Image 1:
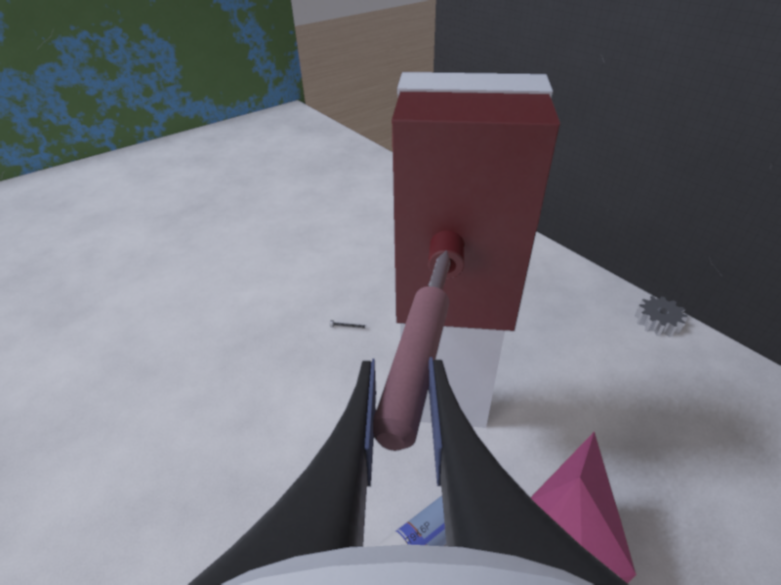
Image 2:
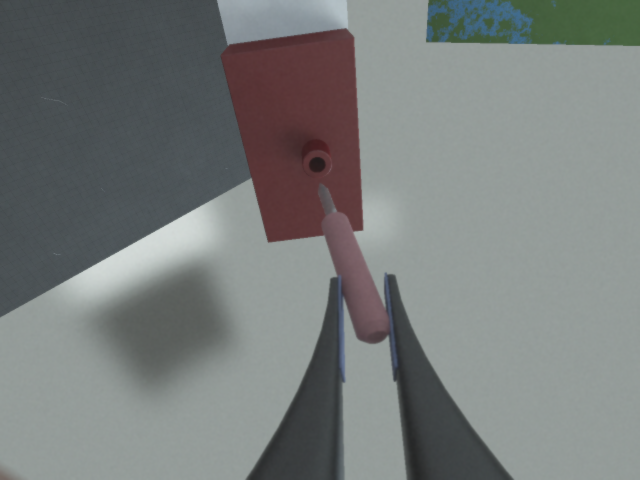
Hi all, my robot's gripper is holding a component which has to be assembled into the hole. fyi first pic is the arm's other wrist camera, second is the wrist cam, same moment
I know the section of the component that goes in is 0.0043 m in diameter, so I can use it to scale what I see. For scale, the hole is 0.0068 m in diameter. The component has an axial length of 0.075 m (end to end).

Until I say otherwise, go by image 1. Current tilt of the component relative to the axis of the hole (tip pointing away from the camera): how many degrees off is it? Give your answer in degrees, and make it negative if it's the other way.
5

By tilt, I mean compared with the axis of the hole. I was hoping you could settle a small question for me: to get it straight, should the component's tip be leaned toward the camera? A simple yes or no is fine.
Yes

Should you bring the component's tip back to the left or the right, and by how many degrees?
The left, 7°

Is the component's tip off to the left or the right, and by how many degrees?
The right, 7°

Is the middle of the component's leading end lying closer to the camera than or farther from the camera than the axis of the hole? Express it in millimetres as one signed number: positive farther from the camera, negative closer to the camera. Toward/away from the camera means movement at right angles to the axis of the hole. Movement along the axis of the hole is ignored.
-7.3

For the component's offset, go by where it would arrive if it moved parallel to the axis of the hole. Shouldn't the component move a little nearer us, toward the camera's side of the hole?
No
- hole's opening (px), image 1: [446, 265]
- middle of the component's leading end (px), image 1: [446, 251]
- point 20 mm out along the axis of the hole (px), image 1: [444, 306]
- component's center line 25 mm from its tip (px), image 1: [433, 297]
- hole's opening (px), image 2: [317, 164]
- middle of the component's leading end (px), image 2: [320, 183]
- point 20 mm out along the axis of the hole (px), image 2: [320, 189]
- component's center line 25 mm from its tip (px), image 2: [333, 220]
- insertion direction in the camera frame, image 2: [-0.06, -0.60, 0.80]
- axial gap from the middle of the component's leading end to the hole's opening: 1.9 mm
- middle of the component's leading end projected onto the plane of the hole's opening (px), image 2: [319, 180]
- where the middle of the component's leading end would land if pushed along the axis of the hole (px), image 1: [446, 247]

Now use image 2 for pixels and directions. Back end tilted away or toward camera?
away

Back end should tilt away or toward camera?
toward

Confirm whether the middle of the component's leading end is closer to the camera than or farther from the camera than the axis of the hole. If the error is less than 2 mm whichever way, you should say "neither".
farther

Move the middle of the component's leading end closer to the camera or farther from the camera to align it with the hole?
closer

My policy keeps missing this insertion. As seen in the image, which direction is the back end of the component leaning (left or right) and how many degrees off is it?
Right, 7 degrees

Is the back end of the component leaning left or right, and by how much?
Right, 7°
